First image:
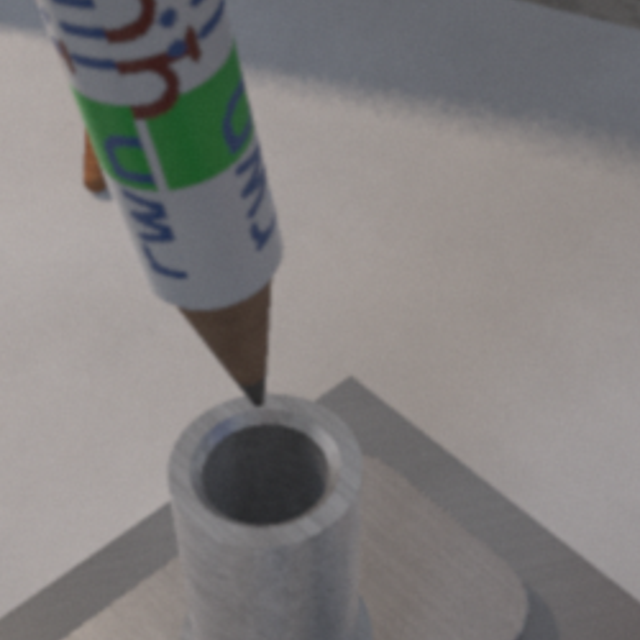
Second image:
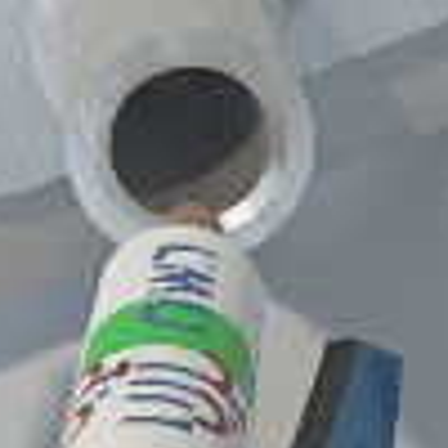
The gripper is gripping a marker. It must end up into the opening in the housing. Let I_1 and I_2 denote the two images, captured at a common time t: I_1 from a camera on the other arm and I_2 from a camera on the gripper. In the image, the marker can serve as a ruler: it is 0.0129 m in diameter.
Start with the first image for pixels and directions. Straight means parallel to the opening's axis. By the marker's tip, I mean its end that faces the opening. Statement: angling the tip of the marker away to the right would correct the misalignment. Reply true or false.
false
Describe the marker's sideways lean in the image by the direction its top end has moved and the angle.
Left, 8°
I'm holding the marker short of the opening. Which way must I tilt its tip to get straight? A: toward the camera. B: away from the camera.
A
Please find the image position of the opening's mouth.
[265, 466]
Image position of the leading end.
[258, 402]
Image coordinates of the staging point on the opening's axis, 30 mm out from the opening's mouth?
[252, 267]
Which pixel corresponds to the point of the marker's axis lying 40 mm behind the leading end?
[164, 101]
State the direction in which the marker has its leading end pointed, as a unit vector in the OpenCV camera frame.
[0.10, 0.62, 0.78]
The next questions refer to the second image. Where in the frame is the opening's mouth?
[191, 148]
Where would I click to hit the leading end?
[199, 198]
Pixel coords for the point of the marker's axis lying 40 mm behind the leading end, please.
[164, 398]
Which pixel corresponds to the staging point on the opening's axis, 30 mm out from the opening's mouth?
[226, 269]
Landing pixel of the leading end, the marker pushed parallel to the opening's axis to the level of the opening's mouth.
[187, 154]
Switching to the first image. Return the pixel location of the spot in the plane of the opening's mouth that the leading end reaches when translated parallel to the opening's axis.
[263, 470]
